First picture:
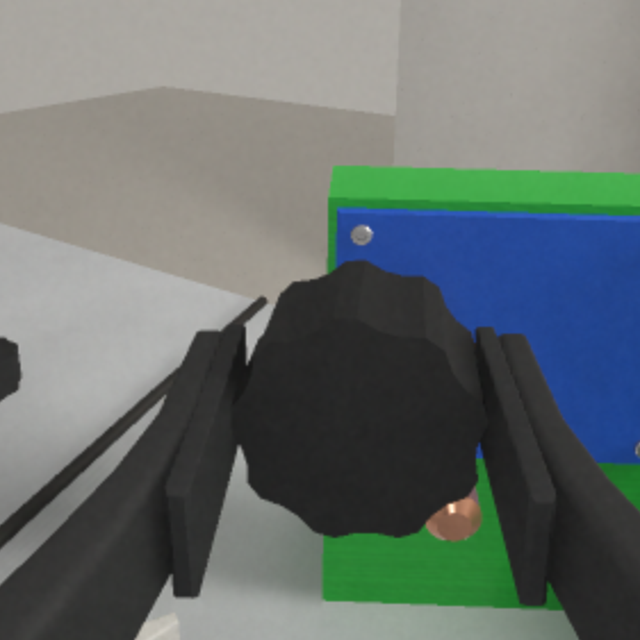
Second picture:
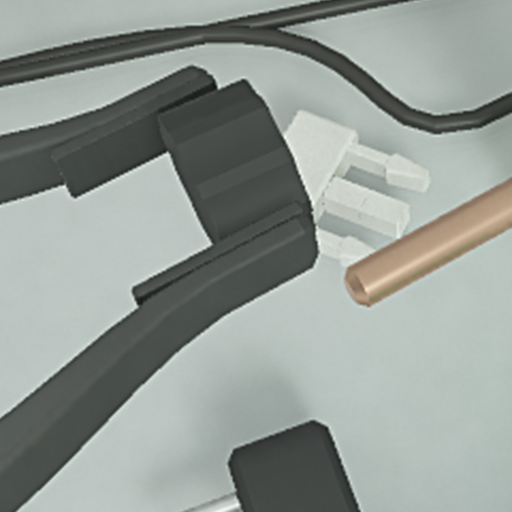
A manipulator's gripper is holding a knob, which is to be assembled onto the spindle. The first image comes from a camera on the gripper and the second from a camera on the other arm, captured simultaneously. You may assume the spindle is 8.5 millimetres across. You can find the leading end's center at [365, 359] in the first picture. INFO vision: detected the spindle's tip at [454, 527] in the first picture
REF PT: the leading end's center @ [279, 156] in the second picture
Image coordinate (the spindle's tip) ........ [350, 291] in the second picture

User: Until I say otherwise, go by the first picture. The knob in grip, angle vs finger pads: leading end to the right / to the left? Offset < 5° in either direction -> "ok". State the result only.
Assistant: ok
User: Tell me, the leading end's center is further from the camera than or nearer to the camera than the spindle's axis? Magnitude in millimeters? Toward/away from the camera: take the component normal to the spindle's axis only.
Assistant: Nearer, 30.3 mm
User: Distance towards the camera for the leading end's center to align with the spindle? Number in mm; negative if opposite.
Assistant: -30.3
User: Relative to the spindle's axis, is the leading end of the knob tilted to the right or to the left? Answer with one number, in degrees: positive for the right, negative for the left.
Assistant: 4
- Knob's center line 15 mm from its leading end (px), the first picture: [356, 432]
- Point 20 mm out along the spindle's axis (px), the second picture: [252, 345]
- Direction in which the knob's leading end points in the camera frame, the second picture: [0.88, -0.42, 0.22]
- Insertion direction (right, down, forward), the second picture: [0.85, -0.47, 0.25]
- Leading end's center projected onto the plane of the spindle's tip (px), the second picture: [295, 148]
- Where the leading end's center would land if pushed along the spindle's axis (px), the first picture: [365, 348]
